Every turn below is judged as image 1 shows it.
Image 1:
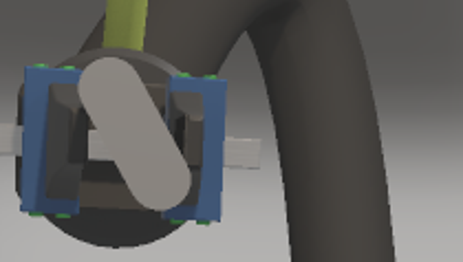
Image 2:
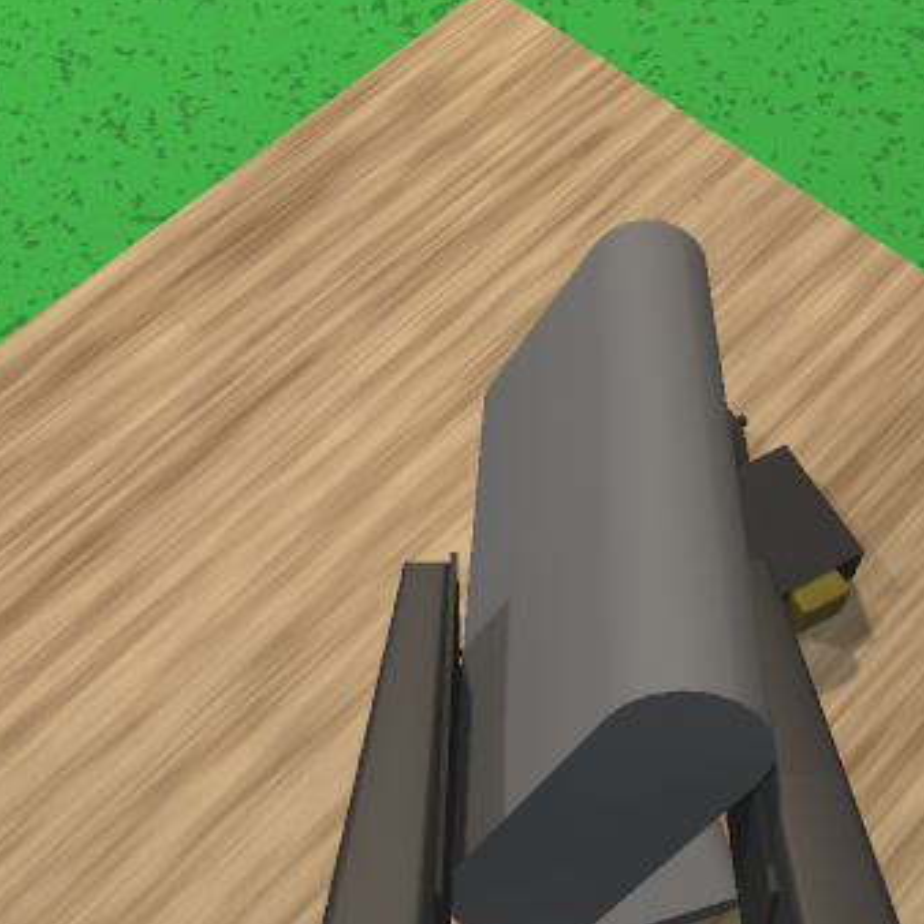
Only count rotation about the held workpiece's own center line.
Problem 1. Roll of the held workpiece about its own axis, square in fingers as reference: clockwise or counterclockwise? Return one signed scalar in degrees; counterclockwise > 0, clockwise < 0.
31

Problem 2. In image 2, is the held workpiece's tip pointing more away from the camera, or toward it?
away
